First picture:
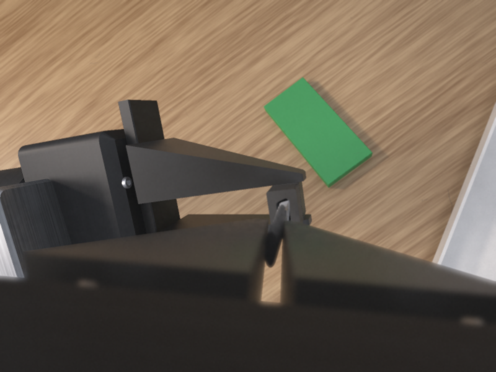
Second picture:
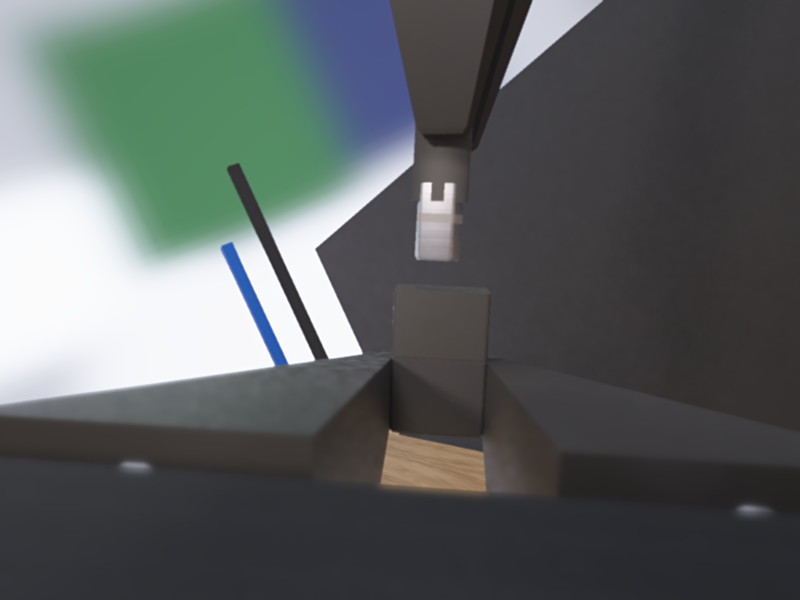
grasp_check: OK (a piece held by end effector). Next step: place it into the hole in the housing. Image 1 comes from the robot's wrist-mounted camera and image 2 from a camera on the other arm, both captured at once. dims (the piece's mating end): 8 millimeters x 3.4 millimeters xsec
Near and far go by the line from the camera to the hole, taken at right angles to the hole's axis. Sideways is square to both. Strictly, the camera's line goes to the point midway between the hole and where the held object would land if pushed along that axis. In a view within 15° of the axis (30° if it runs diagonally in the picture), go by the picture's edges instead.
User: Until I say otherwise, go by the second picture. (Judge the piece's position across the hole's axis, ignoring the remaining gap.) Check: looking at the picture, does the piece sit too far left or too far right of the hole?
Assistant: Too far left
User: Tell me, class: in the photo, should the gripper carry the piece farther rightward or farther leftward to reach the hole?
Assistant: It should carry it farther rightward.
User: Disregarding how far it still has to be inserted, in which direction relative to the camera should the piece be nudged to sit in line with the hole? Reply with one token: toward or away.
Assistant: toward
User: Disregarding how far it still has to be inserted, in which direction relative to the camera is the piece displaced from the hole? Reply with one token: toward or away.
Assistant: away
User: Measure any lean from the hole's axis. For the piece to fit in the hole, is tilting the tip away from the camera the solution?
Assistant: Yes
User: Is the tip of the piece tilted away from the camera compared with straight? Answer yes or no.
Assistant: no
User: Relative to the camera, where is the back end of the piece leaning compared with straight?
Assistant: Away from the camera
